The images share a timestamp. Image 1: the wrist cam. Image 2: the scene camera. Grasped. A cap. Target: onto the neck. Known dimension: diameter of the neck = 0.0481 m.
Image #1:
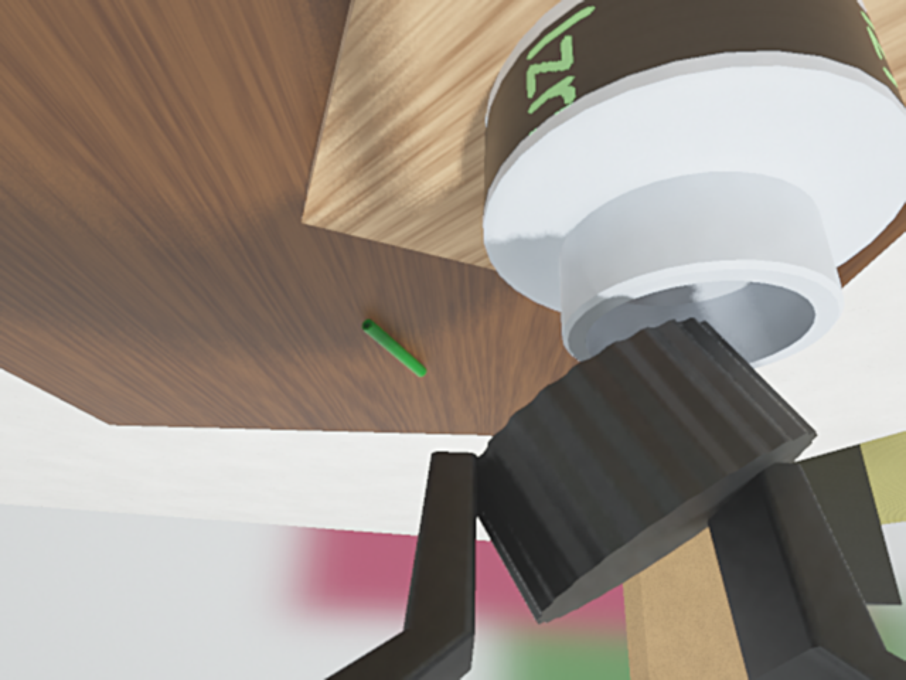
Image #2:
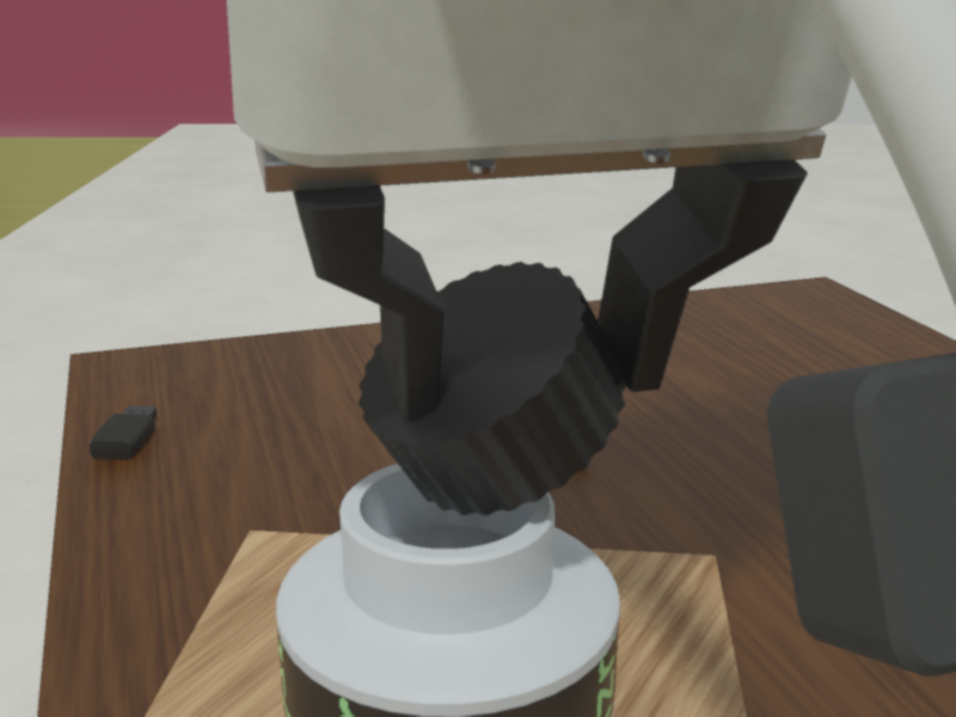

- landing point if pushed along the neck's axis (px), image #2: (513, 475)
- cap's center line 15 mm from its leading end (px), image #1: (641, 489)
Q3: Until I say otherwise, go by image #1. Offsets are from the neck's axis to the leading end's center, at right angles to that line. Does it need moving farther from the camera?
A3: No.
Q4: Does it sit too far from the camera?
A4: Yes.
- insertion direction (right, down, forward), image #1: [0.04, -0.90, 0.43]
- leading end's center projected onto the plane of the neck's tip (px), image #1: (586, 351)
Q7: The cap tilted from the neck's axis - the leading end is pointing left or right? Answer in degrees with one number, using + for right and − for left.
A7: -32.0
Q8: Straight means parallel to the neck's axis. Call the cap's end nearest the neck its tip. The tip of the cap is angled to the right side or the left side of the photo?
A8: It is angled to the left side.
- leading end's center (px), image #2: (514, 419)
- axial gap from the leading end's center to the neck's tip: 15 mm
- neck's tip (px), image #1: (693, 335)
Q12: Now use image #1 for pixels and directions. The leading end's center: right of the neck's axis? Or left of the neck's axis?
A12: left
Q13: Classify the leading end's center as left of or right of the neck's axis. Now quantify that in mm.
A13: 20 mm left
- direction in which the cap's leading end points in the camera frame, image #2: [0.45, 0.68, 0.58]
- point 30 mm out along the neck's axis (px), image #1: (719, 500)
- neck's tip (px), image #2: (447, 503)
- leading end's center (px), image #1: (591, 422)
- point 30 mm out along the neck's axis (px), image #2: (446, 379)
